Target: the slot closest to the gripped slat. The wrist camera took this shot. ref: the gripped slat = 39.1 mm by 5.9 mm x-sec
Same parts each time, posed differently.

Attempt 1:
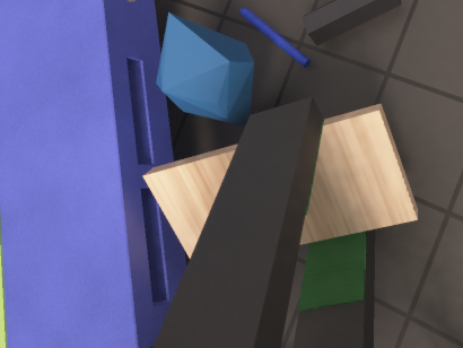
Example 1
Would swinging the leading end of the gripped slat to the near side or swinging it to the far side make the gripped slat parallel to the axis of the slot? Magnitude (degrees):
0 deg
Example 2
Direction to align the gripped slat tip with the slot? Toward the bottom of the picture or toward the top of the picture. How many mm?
7.4 mm down
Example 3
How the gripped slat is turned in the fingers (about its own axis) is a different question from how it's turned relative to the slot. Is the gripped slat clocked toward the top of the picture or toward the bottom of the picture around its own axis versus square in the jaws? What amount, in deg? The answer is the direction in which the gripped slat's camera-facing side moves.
16 deg up
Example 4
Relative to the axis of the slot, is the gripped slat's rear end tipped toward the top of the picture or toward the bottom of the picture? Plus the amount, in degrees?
2 deg up
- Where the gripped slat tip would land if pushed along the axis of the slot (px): (159, 221)

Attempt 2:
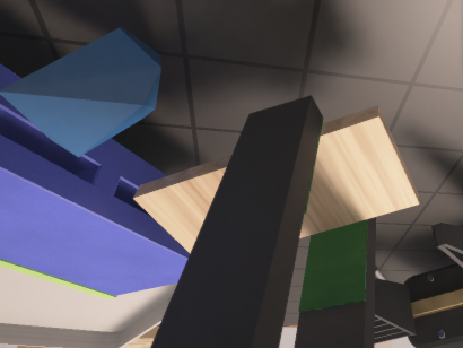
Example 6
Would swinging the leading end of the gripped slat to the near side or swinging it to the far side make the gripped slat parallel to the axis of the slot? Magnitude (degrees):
2 deg to the far side
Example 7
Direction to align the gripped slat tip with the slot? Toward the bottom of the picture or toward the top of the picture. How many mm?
7.1 mm up
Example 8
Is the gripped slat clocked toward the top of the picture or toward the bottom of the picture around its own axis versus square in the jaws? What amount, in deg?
0 deg
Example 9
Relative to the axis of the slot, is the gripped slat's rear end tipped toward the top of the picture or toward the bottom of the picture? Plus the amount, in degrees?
3 deg up
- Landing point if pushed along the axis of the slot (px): (153, 232)

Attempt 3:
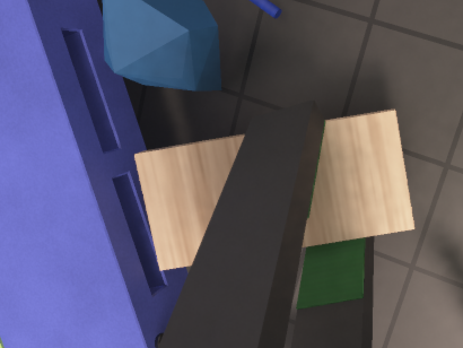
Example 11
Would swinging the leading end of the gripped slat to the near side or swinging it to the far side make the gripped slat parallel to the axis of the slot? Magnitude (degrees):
13 deg to the far side
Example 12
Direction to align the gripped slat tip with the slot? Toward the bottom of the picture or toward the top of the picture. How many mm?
6.4 mm down
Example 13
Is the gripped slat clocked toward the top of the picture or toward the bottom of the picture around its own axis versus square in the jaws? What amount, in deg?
29 deg up
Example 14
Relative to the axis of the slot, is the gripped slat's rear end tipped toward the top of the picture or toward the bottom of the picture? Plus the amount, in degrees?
4 deg down
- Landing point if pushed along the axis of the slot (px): (140, 213)

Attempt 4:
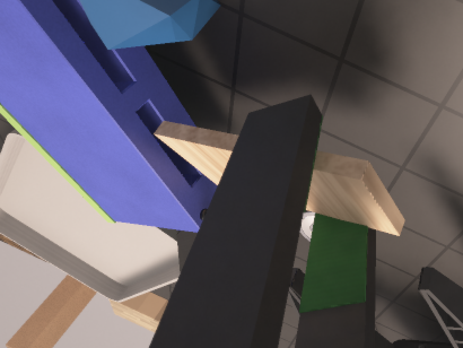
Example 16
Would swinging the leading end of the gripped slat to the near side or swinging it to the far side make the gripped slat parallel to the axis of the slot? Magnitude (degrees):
4 deg to the near side
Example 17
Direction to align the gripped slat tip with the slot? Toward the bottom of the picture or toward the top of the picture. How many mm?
3.3 mm up
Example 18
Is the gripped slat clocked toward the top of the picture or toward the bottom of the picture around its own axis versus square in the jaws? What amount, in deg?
13 deg down
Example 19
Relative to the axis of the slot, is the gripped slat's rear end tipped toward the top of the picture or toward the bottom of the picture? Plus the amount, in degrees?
8 deg down
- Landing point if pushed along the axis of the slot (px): (179, 154)
